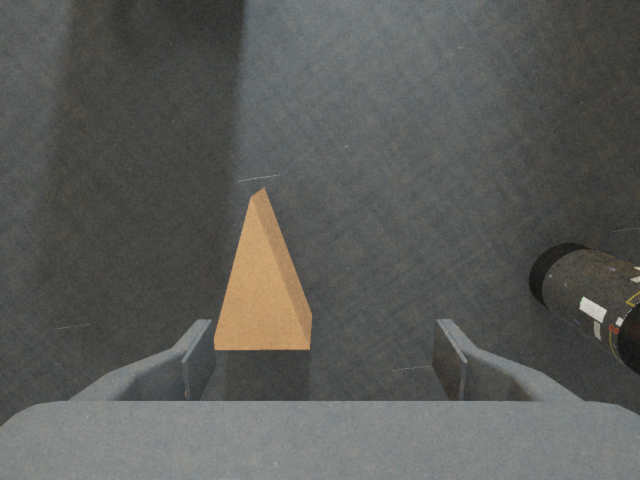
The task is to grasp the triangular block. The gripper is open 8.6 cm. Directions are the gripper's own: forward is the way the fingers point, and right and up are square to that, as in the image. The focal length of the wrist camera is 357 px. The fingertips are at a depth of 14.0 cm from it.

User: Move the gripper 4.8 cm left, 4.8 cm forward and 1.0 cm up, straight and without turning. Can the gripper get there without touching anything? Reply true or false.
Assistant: true
